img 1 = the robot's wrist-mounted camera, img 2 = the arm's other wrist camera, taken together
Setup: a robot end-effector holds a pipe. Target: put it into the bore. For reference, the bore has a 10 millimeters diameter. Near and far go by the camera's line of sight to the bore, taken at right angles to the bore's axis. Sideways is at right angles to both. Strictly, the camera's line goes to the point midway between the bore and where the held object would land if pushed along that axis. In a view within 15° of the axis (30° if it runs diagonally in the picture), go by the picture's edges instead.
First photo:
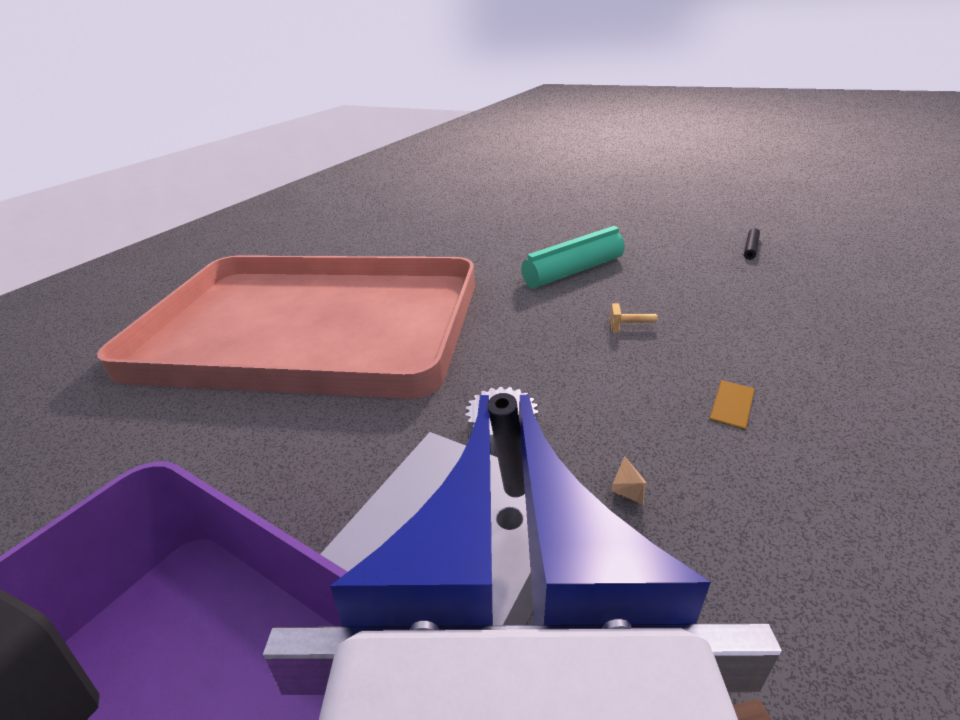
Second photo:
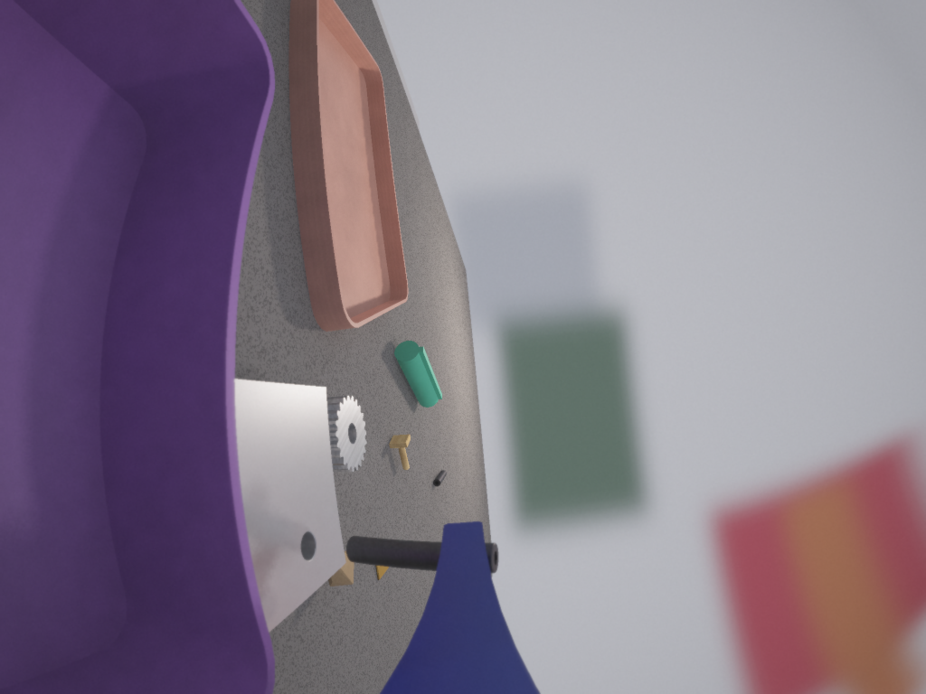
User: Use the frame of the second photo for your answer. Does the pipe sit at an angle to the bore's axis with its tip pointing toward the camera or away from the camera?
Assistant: Away
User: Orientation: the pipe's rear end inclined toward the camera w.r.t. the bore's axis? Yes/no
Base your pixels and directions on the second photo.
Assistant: Yes
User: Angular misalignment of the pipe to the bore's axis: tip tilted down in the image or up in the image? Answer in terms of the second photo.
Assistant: Up
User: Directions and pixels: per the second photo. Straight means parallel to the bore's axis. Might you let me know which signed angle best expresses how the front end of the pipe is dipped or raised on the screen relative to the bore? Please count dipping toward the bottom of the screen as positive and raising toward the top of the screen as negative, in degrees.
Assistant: -4°
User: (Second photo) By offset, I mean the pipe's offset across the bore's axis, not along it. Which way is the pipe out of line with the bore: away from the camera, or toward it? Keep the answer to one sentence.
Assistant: It is out of line away from the camera.
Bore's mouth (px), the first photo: [509, 518]
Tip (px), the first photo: [515, 486]
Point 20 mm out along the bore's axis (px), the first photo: [508, 482]
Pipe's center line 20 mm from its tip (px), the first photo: [510, 454]
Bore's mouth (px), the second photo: [308, 546]
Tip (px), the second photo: [353, 548]
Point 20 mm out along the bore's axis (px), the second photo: [364, 550]
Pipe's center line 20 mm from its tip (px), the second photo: [409, 554]
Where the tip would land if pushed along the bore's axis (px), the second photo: [314, 545]
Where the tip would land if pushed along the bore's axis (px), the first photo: [516, 512]
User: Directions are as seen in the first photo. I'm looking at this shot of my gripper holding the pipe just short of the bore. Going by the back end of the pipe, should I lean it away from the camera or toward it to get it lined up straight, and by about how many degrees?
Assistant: Away from the camera, 8°
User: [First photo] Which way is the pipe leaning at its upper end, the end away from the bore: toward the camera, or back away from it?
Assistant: Toward the camera
